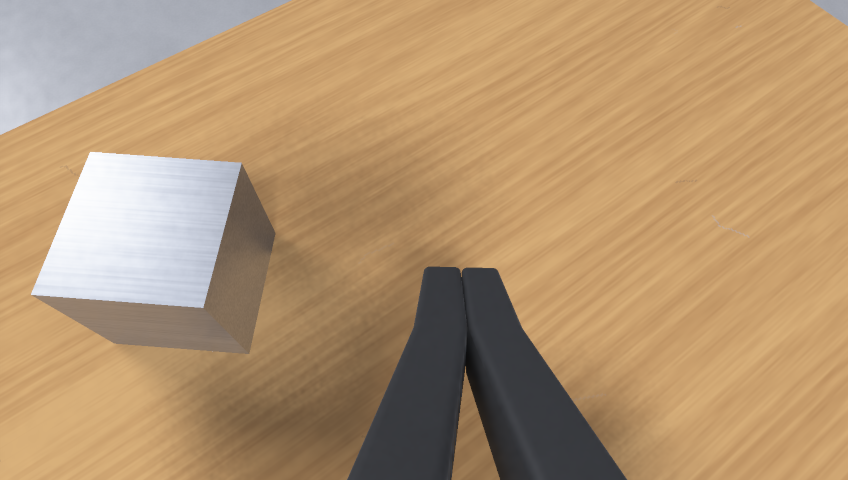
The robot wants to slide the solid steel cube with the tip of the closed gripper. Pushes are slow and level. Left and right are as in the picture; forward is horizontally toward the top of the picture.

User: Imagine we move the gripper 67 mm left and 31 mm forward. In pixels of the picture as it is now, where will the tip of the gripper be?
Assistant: [200, 179]

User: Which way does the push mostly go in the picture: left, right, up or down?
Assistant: left

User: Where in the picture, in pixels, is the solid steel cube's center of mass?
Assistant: [174, 258]

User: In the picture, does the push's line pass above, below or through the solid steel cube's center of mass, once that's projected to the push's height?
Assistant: Above it

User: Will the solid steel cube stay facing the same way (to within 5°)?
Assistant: No
